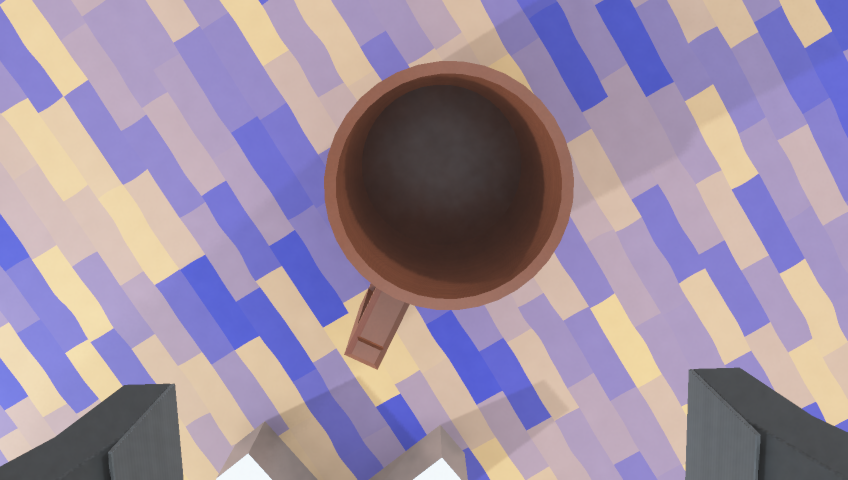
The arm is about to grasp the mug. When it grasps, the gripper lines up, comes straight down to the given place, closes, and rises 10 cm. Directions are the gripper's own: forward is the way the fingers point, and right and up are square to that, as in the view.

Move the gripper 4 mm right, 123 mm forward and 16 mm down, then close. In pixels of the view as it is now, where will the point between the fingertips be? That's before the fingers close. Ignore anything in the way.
[441, 328]

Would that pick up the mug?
Yes

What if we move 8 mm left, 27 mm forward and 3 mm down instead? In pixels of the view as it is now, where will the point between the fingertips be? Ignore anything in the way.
[393, 396]

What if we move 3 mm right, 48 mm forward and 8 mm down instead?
[442, 382]

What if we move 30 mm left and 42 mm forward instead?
[305, 363]
